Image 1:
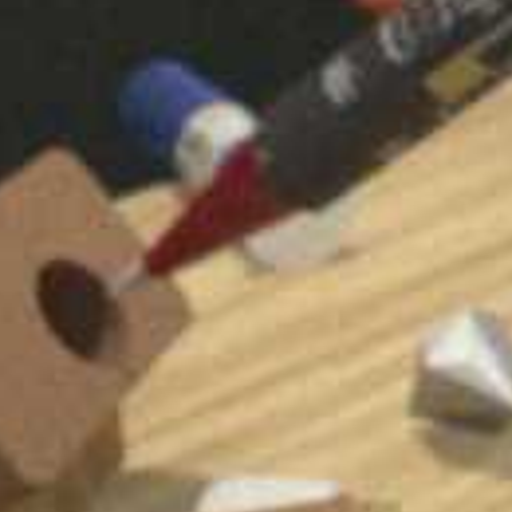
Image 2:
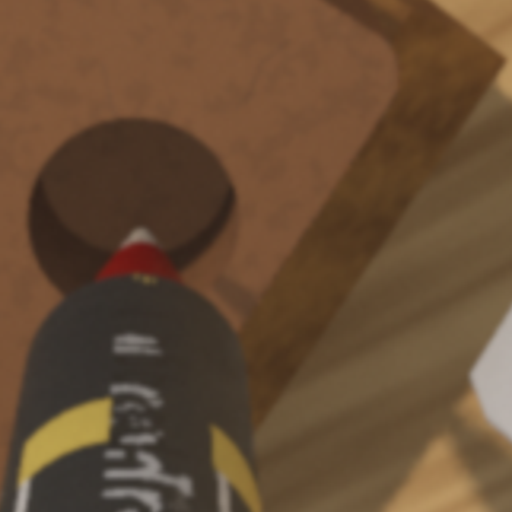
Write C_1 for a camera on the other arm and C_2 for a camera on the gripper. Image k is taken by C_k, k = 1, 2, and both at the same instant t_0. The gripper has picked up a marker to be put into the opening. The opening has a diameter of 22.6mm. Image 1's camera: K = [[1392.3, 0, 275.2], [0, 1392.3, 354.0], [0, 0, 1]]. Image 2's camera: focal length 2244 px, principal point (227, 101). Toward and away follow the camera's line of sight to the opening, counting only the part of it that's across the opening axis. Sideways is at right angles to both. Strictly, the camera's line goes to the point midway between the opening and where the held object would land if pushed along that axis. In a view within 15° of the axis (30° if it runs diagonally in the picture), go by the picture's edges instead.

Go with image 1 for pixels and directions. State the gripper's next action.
It's lined up and straight, so push it straight in.
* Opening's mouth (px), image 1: (83, 312)
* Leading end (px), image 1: (111, 297)
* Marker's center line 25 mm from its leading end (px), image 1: (208, 225)
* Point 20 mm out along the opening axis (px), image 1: (158, 256)
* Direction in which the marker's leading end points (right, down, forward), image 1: [-0.72, 0.47, 0.51]
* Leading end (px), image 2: (141, 237)
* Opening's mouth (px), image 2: (133, 220)
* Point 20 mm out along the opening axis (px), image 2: (130, 276)
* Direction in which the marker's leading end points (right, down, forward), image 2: [-0.03, -0.22, 0.98]
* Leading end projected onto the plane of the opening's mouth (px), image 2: (142, 220)
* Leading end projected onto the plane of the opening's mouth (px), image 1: (87, 314)
